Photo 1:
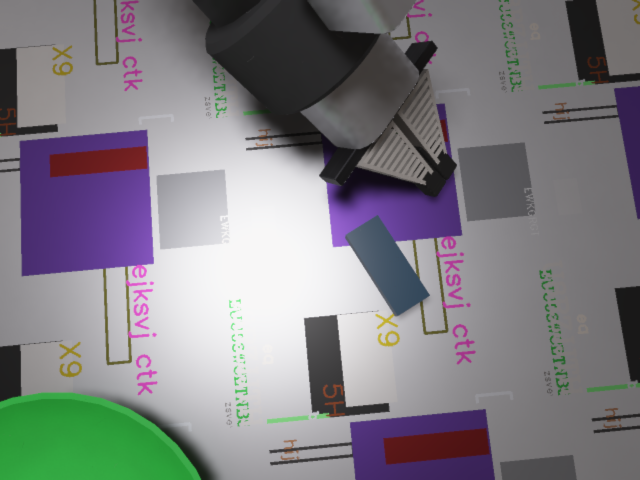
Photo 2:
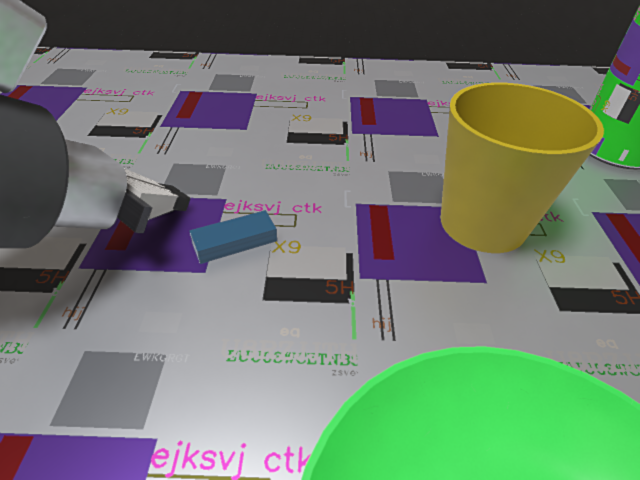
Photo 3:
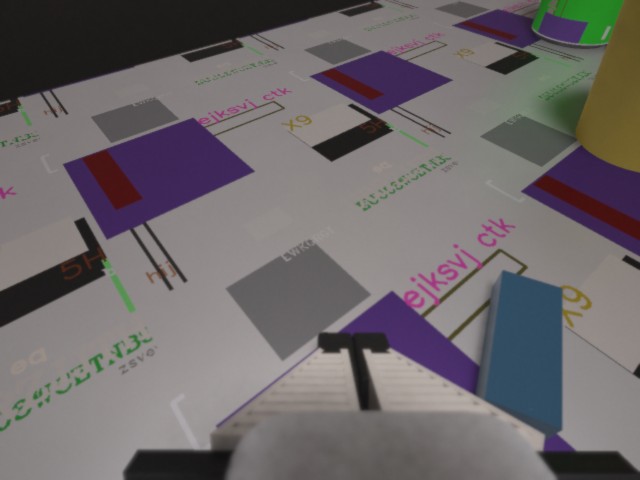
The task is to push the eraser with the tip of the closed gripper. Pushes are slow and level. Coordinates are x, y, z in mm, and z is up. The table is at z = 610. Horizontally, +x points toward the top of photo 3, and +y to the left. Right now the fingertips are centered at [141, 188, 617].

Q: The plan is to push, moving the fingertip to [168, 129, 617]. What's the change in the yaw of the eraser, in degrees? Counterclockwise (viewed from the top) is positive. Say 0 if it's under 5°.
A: -20

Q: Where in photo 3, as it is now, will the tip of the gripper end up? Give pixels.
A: [506, 280]

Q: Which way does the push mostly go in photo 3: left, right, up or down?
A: right

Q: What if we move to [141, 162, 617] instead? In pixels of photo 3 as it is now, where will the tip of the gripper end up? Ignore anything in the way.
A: [432, 346]

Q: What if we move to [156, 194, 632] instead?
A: [334, 283]

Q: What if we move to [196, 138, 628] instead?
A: [469, 207]

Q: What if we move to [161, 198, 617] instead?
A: [321, 296]
